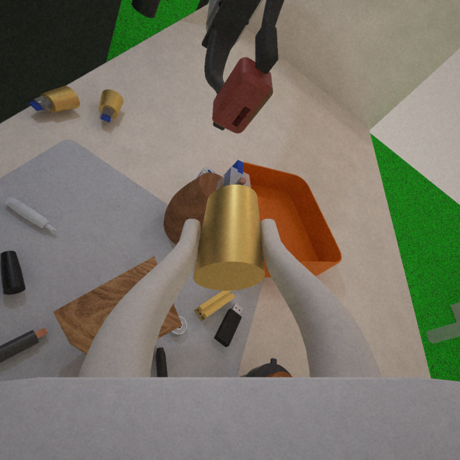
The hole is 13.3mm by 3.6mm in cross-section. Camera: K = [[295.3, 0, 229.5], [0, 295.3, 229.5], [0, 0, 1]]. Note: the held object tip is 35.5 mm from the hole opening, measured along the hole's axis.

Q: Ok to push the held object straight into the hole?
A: No. Move the held object 3.7 mm to the right and 1.8 mm toward the viewer. Then guide it straight in.
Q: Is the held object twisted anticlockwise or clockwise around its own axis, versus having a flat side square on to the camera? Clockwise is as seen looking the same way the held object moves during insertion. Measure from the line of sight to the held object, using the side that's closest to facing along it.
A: clockwise
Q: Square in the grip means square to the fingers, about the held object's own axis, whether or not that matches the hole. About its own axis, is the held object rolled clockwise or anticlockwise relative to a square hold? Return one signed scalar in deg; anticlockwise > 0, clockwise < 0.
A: -32
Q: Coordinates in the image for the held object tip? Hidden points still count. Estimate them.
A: (233, 168)
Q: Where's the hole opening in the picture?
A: (240, 117)
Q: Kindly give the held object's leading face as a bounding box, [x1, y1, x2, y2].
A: [224, 159, 242, 176]
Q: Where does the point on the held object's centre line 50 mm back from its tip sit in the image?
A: (228, 262)
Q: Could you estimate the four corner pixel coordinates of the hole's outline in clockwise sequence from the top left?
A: (244, 106), (250, 109), (237, 127), (231, 124)
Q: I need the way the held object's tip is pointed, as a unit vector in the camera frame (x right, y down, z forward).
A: [0.04, -0.86, 0.51]
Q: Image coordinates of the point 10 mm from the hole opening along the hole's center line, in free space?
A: (240, 129)
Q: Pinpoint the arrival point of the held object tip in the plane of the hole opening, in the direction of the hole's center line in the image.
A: (234, 120)
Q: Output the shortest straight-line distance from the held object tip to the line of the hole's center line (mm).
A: 4.1 mm
